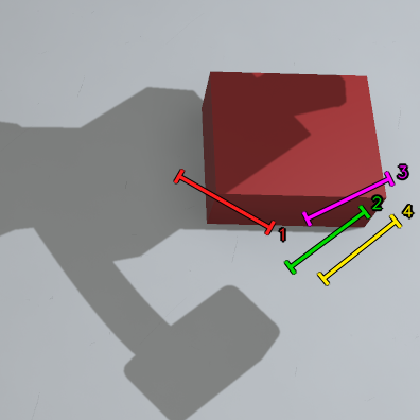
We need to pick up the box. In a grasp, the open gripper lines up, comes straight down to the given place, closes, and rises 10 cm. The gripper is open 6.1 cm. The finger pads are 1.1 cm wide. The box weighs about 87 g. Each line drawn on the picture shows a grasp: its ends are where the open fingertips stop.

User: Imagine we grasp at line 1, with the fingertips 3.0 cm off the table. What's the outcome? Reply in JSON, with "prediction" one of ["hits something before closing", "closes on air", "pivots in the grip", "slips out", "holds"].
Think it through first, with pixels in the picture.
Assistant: Open fingertips: [179, 176] and [270, 227]
Way in: clear.
The fingers overlap it by 1.2 cm from their tips.
They meet a corner or a slope.
That's too steep for friction to hold.
Answer: {"prediction": "slips out"}
